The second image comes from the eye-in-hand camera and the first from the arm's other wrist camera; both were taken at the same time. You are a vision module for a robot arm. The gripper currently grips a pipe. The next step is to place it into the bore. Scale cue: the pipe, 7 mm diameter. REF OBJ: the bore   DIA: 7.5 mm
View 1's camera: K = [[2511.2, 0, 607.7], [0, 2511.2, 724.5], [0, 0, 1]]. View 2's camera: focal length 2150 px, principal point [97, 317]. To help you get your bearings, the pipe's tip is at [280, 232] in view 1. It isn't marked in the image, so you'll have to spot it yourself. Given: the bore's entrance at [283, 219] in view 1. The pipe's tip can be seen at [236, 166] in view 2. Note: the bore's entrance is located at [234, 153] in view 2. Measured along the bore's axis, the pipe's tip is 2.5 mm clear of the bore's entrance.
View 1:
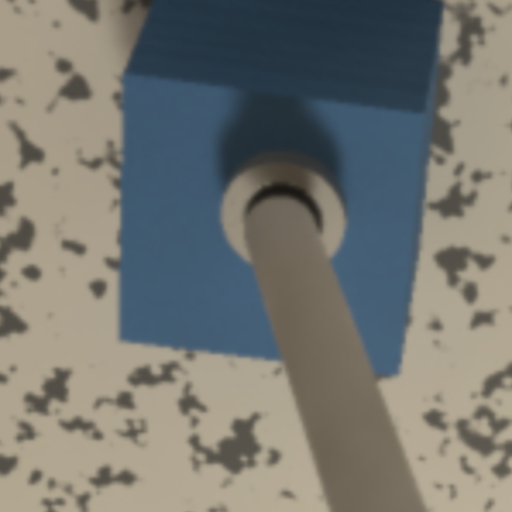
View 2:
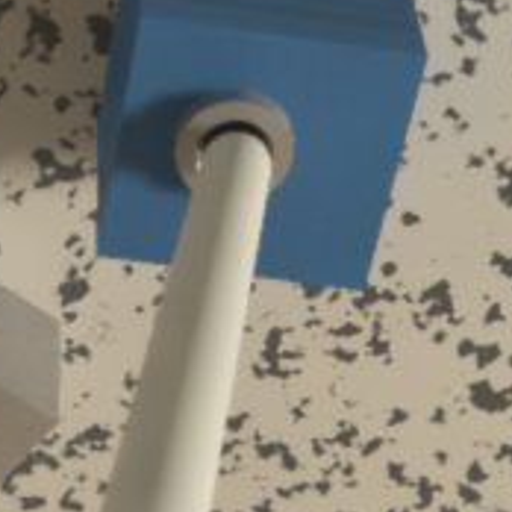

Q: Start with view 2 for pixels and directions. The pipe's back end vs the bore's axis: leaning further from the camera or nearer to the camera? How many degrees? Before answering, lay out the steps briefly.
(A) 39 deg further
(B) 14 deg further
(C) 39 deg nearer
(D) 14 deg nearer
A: If it were straight, the pipe would be seen about 31° from end-on
It's seen about 17° from end-on
Its back end leans 31 - 17 = 14° nearer to the camera, so its tip points further from the camera
=> D
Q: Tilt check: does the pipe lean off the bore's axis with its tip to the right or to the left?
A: Right
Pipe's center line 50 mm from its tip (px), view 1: [352, 437]
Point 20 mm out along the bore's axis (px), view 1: [256, 320]
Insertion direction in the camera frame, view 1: [0.02, -0.62, 0.79]
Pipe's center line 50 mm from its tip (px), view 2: [194, 342]
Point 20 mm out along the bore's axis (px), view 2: [245, 261]
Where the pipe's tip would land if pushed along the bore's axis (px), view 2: [234, 153]
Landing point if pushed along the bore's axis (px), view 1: [283, 220]
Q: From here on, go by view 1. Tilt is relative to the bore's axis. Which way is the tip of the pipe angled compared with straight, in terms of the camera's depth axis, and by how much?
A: Away from the camera, 12°
